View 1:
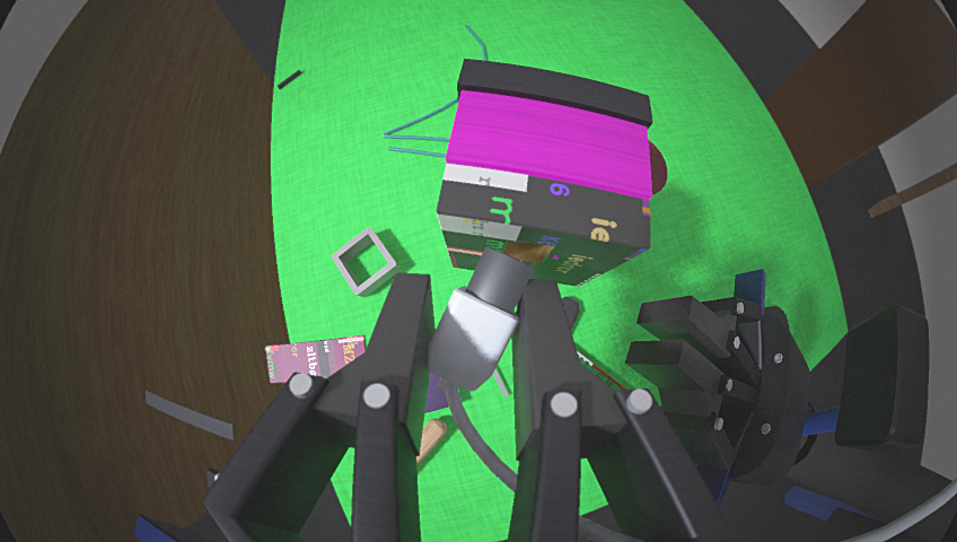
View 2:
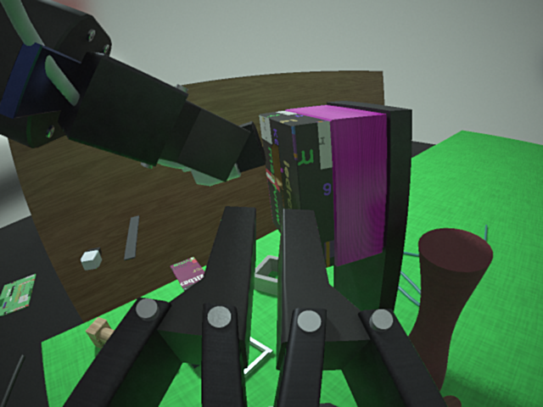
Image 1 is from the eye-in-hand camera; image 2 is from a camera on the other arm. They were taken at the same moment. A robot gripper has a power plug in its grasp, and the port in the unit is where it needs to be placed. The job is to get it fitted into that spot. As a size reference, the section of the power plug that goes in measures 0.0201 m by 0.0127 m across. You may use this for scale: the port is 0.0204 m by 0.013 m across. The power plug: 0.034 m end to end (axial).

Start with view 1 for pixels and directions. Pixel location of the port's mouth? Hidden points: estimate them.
(526, 252)

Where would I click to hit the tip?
(508, 257)

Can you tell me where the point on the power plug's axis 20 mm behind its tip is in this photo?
(476, 325)

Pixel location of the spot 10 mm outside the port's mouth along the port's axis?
(522, 284)

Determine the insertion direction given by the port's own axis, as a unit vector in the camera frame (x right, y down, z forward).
[0.15, -0.97, 0.20]

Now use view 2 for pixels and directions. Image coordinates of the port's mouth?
(276, 165)

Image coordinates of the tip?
(259, 141)

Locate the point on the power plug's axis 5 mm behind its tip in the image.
(249, 144)

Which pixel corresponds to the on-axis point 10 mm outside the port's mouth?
(255, 169)

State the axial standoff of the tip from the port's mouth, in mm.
5.5

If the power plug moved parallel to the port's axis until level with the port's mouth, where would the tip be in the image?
(270, 139)

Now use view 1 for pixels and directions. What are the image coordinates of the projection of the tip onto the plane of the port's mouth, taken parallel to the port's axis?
(511, 238)

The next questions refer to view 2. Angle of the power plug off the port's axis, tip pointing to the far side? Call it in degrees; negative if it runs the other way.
-19

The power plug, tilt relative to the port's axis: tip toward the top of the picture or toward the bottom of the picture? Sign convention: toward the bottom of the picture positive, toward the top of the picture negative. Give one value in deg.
-7

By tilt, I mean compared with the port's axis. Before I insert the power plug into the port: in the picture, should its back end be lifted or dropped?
Lifted

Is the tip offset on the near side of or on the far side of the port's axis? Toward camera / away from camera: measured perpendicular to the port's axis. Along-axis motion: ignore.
far side

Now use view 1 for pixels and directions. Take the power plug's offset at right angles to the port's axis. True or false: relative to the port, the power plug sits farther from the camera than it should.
False
